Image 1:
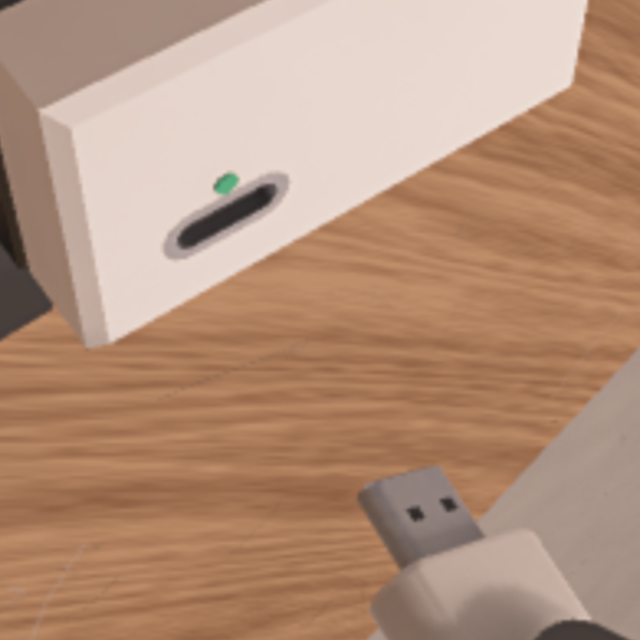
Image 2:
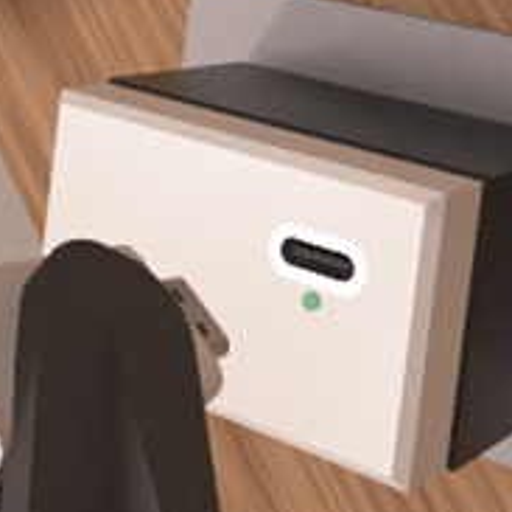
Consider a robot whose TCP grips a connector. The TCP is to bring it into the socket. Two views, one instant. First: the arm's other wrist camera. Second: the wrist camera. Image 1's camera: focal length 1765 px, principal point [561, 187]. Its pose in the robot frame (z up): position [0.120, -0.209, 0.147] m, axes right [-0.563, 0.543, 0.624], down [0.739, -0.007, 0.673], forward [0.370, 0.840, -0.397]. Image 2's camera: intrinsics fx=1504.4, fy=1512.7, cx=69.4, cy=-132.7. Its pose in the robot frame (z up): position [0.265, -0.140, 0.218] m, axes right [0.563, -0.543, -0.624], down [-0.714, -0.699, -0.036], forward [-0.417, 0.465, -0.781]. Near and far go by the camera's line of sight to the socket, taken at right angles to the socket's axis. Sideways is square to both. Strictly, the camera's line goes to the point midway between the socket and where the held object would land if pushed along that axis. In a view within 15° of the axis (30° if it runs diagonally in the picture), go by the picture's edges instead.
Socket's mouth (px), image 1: [227, 215]
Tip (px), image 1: [397, 480]
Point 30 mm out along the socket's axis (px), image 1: [462, 507]
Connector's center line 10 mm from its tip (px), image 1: [473, 600]
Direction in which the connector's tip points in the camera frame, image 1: [-0.55, -0.76, 0.35]
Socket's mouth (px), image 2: [317, 259]
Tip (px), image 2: [198, 316]
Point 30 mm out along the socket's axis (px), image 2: [148, 316]
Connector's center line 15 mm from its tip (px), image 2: [109, 339]
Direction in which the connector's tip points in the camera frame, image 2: [0.55, 0.13, 0.83]
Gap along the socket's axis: 25.7 mm
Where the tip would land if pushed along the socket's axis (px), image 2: [338, 267]
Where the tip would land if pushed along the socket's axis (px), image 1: [198, 230]

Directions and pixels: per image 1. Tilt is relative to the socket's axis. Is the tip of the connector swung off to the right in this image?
Yes.

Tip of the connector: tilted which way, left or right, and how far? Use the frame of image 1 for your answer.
6° to the right

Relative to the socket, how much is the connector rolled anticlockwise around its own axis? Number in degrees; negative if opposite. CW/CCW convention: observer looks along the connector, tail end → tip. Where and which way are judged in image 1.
-36

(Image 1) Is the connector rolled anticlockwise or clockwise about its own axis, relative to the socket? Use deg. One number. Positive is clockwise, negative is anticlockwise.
+36

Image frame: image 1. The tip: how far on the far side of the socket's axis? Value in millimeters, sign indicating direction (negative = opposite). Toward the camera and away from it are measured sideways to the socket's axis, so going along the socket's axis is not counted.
-0.9

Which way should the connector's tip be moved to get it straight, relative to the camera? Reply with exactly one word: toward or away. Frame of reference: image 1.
away
